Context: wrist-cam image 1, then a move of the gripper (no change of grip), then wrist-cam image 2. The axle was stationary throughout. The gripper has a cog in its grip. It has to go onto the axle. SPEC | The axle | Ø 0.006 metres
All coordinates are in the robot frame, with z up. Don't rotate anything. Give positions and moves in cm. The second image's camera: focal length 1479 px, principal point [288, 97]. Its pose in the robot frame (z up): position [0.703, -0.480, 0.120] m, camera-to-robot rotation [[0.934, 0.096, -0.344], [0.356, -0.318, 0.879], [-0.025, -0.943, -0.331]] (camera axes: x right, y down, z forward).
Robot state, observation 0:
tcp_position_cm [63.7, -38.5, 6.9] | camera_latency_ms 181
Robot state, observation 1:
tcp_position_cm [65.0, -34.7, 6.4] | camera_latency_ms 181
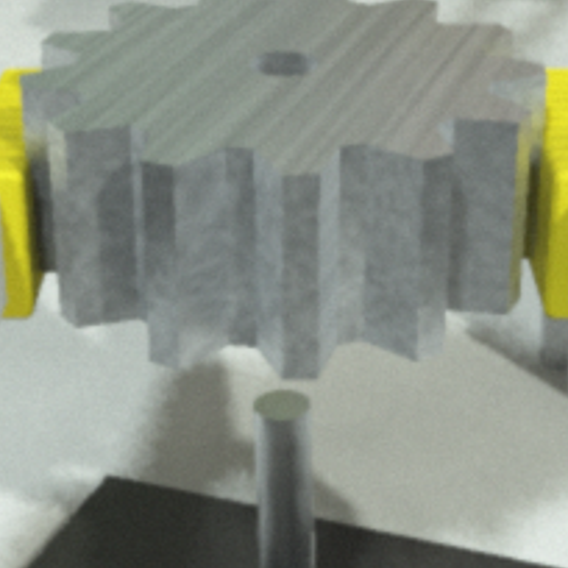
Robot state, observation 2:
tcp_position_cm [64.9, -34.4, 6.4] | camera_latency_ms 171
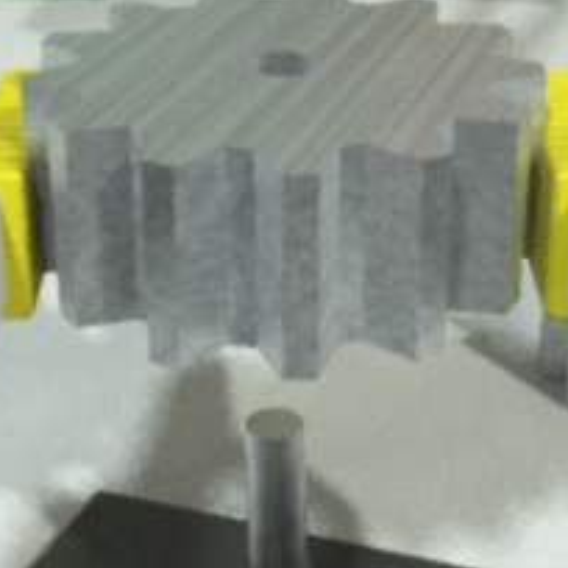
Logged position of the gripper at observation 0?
[63.7, -38.5, 6.9]

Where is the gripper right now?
[64.9, -34.4, 6.4]
